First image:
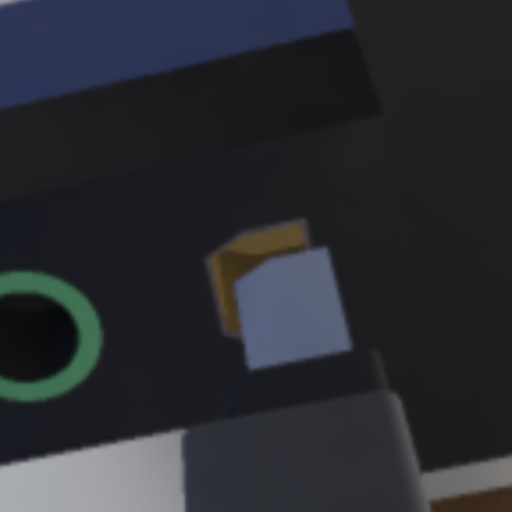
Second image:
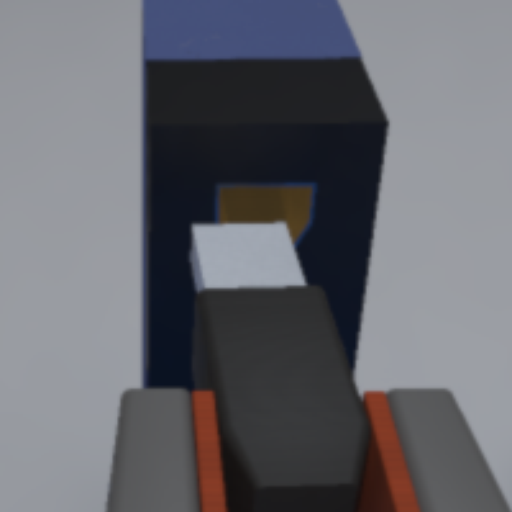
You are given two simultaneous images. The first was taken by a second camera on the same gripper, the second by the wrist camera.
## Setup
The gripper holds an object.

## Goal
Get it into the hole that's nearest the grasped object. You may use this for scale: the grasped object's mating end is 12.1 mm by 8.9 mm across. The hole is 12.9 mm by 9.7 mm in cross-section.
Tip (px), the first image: [288, 307]
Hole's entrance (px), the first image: [265, 286]
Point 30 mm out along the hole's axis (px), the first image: [296, 471]
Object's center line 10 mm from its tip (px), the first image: [302, 373]
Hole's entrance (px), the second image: [263, 216]
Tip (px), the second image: [236, 252]
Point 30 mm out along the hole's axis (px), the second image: [290, 347]
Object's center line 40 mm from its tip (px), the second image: [289, 463]
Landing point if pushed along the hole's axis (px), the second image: [229, 204]
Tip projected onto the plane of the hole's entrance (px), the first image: [276, 241]

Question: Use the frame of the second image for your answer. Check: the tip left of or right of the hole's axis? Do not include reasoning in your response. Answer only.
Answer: Left

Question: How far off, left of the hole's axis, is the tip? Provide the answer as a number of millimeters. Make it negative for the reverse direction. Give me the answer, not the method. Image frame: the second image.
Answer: 4.5

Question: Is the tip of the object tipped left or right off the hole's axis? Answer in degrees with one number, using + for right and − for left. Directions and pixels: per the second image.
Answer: -3

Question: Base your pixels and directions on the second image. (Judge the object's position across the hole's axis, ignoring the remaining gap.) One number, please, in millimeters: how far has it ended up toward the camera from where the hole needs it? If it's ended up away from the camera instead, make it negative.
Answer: +3.1 mm

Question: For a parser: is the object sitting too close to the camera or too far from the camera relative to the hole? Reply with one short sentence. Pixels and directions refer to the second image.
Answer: It is too close to the camera.

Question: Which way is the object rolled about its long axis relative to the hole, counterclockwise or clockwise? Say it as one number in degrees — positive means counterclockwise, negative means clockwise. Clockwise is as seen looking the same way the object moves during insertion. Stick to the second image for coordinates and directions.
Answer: -1

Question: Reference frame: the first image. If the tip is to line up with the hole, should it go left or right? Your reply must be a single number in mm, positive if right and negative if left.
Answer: -1.9

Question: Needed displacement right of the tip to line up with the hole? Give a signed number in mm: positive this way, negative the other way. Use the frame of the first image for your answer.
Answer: -1.9
